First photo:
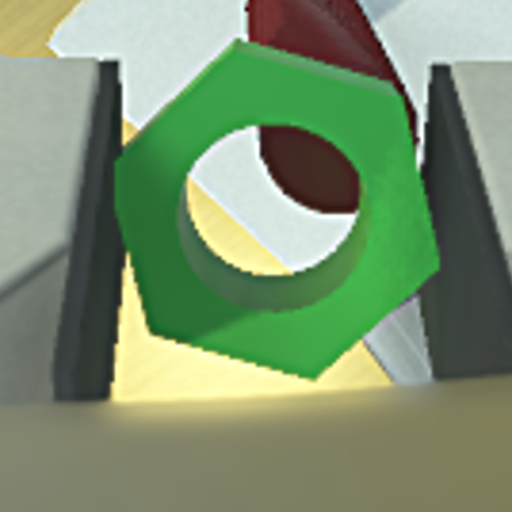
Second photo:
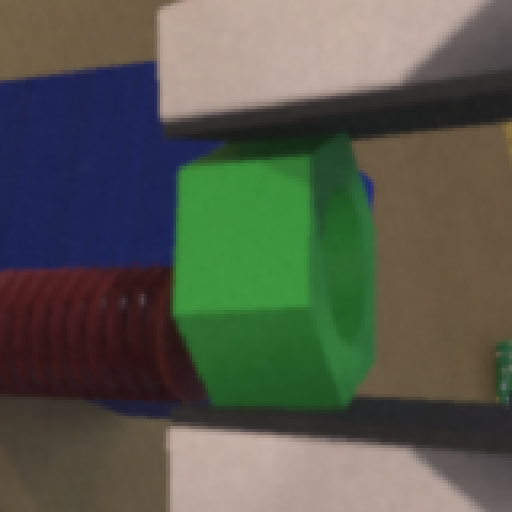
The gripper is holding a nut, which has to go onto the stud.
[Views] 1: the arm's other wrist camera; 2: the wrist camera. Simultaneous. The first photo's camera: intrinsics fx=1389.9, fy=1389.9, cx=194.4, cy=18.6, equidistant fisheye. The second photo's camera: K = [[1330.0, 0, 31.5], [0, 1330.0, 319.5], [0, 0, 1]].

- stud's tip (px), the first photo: (340, 141)
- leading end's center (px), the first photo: (273, 190)
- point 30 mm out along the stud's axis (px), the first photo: (390, 308)
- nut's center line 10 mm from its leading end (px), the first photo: (274, 218)
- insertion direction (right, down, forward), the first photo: [0.01, -0.20, 0.98]
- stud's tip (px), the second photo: (198, 333)
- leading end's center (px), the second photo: (218, 274)
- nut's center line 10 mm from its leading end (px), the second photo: (343, 265)
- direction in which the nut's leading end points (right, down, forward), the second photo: [-0.88, 0.05, 0.47]
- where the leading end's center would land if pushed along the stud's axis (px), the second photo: (181, 275)
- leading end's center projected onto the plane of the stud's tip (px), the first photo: (272, 175)

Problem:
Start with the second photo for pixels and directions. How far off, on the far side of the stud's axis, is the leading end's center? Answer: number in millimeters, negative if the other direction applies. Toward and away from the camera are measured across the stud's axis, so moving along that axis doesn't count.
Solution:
-3

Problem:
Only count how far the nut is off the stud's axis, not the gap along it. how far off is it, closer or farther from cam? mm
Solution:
closer, 3 mm

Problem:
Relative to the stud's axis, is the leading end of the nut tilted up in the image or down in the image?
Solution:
down

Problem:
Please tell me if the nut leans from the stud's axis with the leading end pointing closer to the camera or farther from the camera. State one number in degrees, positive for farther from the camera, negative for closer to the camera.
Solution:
-8

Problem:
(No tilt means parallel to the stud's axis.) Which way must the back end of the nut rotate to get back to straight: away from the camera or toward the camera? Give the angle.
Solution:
Toward the camera, 8°

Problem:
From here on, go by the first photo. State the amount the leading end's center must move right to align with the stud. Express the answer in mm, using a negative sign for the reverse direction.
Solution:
5
